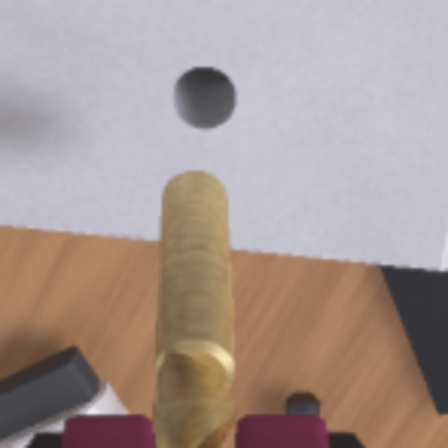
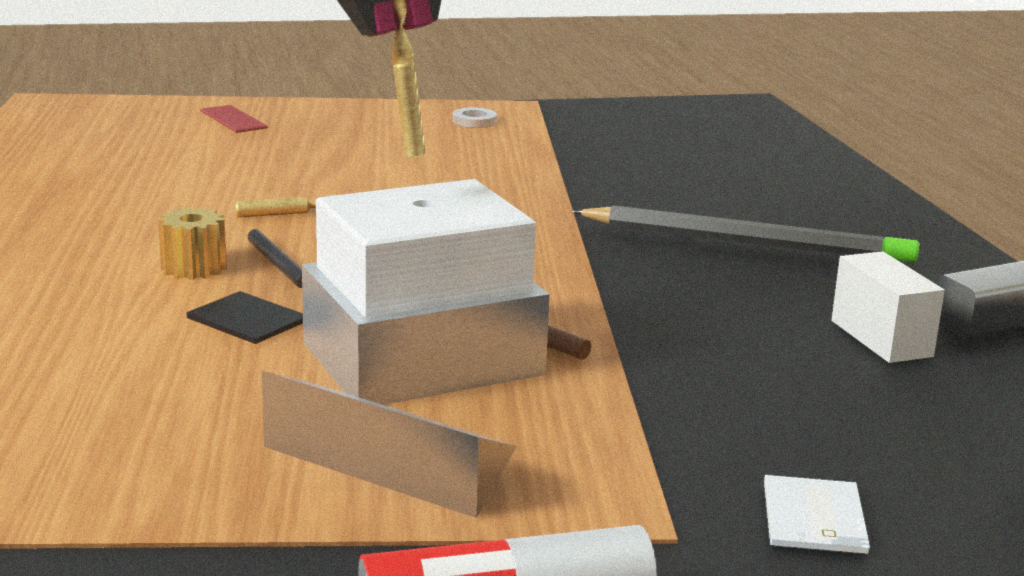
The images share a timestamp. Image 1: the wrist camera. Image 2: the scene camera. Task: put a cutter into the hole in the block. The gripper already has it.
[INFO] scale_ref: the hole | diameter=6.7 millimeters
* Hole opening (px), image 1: (204,98)
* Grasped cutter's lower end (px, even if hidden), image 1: (194,196)
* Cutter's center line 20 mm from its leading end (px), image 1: (194,317)
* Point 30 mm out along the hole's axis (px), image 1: (175,212)
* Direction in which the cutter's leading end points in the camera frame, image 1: [0.00, -0.61, 0.79]
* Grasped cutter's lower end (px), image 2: (415,155)
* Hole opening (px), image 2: (423,203)
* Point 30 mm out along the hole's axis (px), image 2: (424,106)
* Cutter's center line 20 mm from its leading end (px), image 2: (407,90)
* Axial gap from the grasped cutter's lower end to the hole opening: 13 mm
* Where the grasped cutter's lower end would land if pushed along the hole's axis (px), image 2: (415,198)
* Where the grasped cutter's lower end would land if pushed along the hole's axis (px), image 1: (205,148)
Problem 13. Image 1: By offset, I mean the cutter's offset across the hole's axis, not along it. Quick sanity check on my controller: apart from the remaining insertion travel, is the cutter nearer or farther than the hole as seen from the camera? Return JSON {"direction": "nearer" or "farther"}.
{"direction": "farther"}
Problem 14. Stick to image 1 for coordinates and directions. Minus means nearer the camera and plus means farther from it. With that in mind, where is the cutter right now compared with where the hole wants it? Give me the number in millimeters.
+5 mm
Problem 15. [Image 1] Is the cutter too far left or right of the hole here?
right
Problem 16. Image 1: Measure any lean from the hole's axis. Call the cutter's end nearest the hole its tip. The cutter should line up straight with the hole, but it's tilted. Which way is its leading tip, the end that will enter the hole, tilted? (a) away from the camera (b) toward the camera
b
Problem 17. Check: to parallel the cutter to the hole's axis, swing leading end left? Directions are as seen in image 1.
No
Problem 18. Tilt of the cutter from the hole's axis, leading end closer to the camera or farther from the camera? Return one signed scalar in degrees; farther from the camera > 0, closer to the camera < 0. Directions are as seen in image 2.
-4
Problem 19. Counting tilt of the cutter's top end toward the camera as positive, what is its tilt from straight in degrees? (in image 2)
-4°
